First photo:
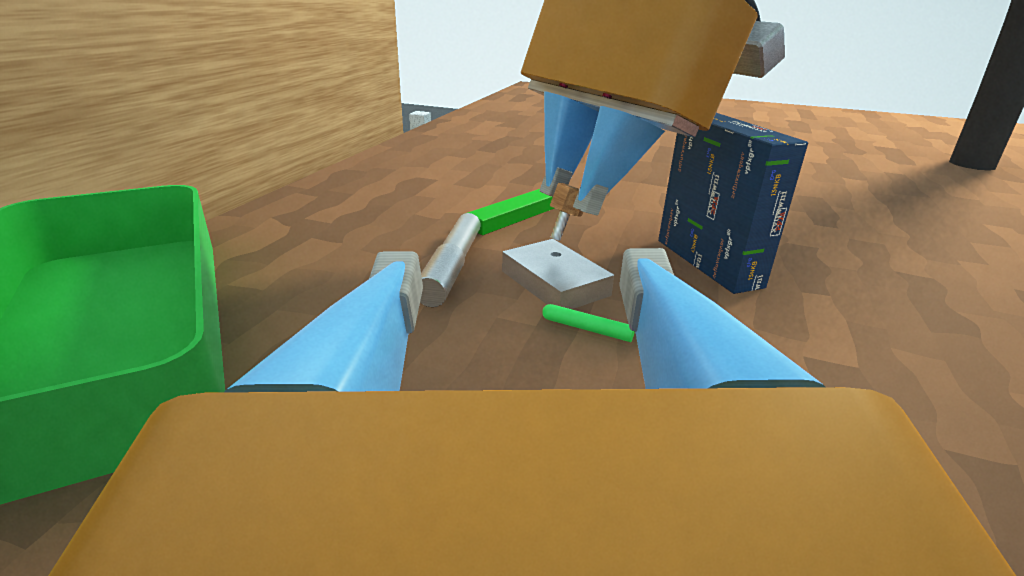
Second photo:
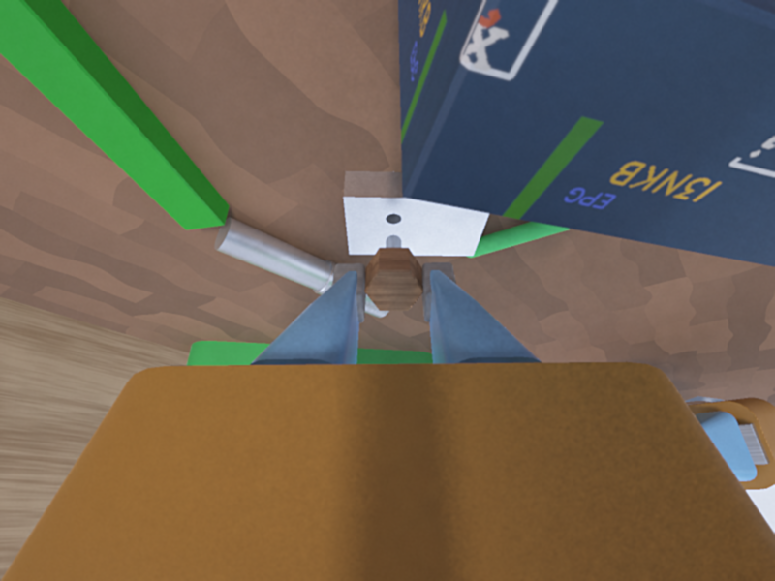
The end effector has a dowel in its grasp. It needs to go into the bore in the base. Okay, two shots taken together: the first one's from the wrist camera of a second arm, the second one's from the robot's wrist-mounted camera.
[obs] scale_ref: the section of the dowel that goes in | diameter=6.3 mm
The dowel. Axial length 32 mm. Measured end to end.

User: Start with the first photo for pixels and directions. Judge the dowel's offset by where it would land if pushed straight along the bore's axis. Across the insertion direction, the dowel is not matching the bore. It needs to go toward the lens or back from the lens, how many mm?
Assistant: Back from the lens, 0.8 mm.

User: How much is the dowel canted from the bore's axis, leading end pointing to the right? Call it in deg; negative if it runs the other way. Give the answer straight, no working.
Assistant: -16

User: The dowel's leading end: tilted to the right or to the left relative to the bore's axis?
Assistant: Left

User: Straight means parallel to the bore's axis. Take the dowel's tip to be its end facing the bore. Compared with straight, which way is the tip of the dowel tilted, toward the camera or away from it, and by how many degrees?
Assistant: Toward the camera, 15°

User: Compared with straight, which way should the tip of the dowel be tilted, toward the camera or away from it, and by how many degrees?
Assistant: Away from the camera, 15°
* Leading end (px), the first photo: (555, 238)
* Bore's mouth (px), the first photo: (555, 254)
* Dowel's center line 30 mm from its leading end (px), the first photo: (573, 190)
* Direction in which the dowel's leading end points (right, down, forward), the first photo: [-0.33, 0.91, 0.26]
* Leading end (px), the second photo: (393, 241)
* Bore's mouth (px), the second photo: (393, 218)
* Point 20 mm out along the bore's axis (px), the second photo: (394, 259)
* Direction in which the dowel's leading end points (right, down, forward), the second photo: [0.01, -0.63, 0.78]
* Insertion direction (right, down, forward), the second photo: [0.00, -0.87, 0.49]
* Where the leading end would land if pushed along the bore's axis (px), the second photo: (393, 220)
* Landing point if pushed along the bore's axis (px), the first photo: (554, 254)
